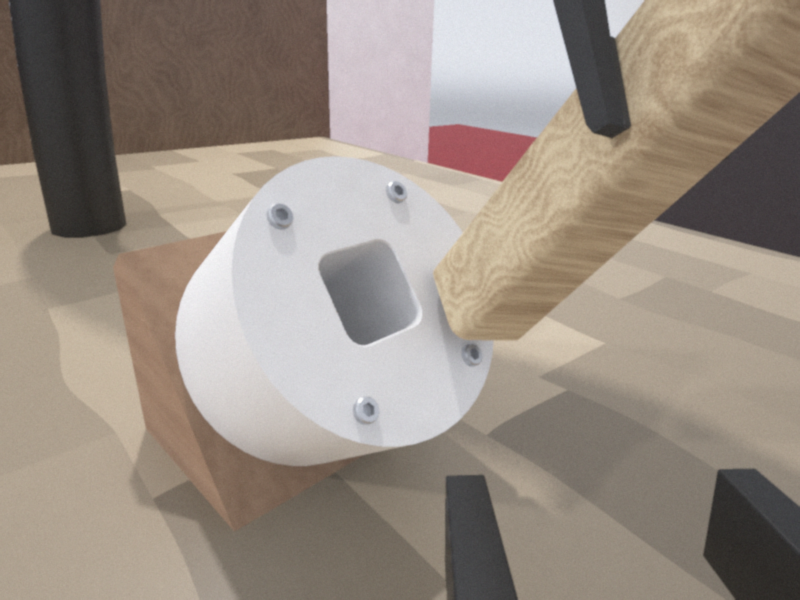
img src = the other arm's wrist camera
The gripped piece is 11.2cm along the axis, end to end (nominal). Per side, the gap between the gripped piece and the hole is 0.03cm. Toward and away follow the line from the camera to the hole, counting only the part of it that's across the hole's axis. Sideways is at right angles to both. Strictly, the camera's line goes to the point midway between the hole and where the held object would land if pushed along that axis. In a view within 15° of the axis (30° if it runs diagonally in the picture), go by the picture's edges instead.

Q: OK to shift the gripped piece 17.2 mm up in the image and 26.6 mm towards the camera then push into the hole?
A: Not yet. Swing the gripped piece's rear end 15.9° down in the image, pivoting on its tip. Turn it 22.4° counterclockwise, as seen from its rear end. Then make that move, and push it straight in.
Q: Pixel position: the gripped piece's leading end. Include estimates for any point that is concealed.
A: [476, 304]
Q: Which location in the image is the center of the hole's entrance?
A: [372, 290]
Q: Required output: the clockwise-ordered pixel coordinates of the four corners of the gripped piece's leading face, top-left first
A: [431, 269], [495, 274], [521, 339], [454, 338]
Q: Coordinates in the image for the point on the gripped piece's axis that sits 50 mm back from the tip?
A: [591, 181]
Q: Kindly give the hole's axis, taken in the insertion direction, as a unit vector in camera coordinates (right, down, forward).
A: [-0.56, 0.32, 0.77]
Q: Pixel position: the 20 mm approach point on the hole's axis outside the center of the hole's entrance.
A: [416, 262]
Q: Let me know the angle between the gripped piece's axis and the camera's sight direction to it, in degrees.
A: 49.0°
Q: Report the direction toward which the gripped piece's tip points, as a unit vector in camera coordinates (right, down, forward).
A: [-0.42, 0.56, 0.72]
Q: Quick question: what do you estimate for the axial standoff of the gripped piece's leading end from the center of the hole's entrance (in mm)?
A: 5.6 mm
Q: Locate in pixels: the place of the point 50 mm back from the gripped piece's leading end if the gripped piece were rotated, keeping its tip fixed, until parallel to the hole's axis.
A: [626, 233]
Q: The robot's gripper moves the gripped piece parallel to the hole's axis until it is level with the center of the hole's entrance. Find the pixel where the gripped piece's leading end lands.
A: [463, 310]
